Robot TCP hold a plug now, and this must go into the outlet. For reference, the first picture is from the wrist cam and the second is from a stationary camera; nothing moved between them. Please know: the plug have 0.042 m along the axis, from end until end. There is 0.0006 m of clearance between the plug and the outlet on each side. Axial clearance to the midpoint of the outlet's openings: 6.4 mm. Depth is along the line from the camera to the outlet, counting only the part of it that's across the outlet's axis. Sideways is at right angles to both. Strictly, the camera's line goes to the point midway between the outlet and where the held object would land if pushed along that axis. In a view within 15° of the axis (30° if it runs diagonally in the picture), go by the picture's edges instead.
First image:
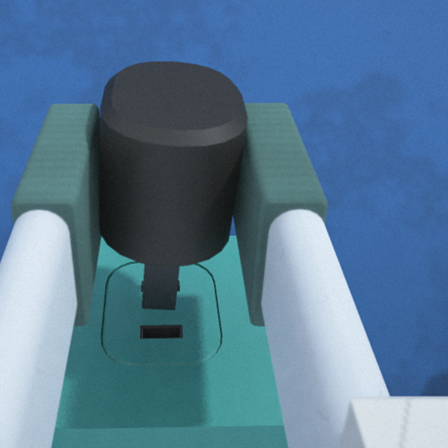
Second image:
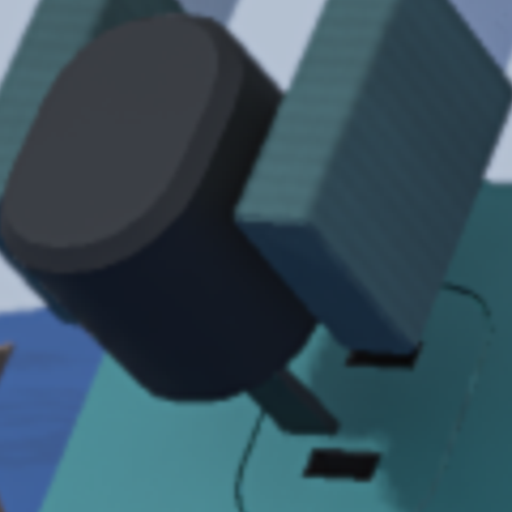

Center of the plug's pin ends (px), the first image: (158, 284)
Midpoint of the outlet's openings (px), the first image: (160, 307)
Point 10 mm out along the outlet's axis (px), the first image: (160, 270)
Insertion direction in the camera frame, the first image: [0.01, 0.87, 0.50]
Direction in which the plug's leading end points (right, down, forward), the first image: [-0.06, 0.86, 0.51]
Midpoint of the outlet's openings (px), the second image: (363, 408)
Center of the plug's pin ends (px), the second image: (337, 374)
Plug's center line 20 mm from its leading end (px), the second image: (232, 261)
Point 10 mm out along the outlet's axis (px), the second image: (317, 355)
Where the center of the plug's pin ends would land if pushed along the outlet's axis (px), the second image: (366, 408)
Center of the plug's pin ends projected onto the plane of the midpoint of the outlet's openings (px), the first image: (159, 307)
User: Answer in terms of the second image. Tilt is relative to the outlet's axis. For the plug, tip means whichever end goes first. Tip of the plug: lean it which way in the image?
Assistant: Left
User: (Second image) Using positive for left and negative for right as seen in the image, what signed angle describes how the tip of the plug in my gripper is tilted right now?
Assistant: -2°
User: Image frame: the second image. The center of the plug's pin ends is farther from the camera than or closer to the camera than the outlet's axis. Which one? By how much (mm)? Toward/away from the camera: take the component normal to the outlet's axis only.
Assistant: 0.3 mm closer
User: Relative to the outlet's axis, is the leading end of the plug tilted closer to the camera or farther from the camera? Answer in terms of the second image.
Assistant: Closer
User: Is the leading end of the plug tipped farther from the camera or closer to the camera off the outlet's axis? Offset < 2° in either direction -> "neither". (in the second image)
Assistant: Closer
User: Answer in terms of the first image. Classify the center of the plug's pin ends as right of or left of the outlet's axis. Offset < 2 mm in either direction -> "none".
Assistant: none
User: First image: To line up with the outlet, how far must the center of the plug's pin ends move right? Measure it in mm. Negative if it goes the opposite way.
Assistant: 0.4
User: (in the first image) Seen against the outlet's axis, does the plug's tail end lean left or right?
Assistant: Right
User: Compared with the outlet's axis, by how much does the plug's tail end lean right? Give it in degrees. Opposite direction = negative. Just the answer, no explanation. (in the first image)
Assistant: 4
